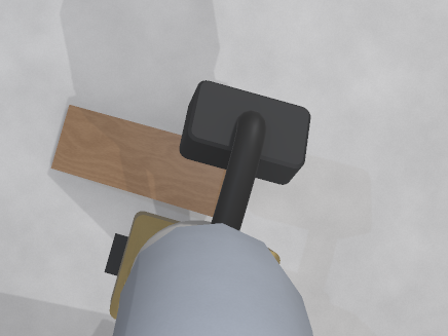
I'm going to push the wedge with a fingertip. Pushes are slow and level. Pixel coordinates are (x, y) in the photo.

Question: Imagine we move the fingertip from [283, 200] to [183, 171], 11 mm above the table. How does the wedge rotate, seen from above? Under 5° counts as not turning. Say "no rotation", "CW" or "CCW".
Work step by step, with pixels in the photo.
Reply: In the photo, it goes mostly left.
The center of mass is at [161, 165].
The push's line passes through the center of mass.
Pushing left, through the center of mass, slides it with almost no turn.
Answer: no rotation
